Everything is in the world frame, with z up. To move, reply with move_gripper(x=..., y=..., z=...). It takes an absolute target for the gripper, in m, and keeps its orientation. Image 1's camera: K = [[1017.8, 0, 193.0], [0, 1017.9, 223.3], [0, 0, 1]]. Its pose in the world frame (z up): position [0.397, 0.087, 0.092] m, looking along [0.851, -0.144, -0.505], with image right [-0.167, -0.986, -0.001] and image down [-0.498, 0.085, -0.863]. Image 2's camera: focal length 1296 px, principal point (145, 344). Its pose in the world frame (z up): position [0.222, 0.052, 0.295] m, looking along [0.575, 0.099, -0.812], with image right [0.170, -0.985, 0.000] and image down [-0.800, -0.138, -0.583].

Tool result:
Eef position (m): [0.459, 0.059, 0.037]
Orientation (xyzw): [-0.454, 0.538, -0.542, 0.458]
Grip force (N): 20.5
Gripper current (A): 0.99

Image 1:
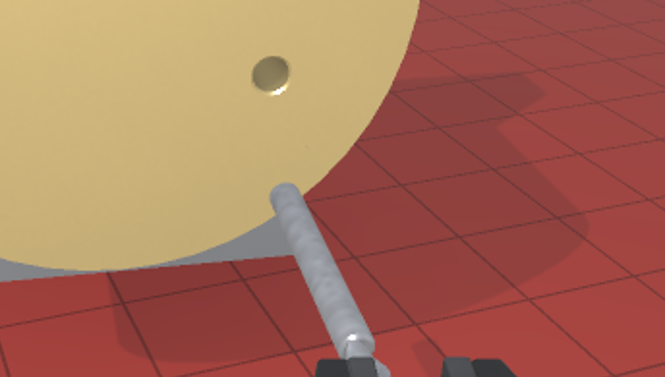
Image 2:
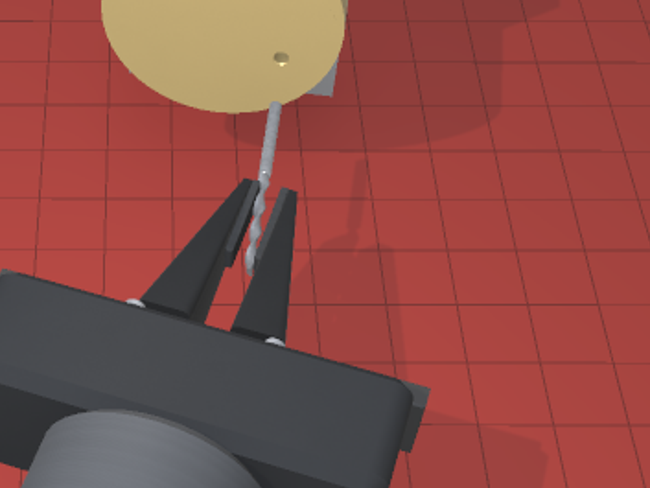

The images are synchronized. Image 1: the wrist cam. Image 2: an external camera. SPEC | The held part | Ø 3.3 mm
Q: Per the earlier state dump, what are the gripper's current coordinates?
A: [0.459, 0.059, 0.037]

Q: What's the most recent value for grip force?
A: 20.5 N
